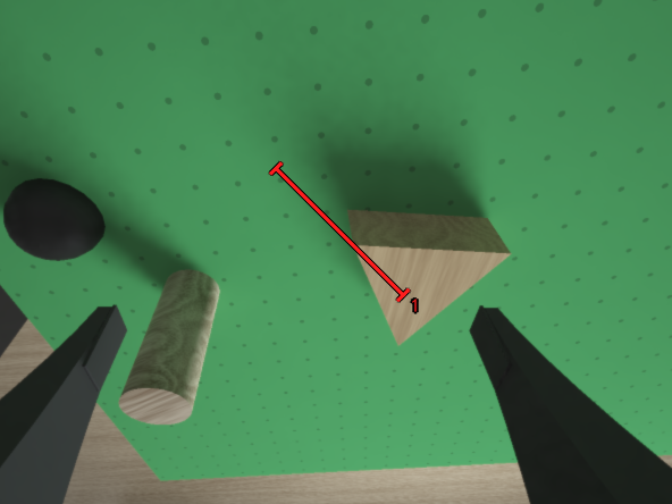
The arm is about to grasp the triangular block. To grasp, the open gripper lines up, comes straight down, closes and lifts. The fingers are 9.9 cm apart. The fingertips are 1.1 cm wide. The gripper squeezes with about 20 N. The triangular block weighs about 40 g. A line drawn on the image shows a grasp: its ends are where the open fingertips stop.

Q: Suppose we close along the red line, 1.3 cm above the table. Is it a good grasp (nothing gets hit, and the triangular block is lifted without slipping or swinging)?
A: No.
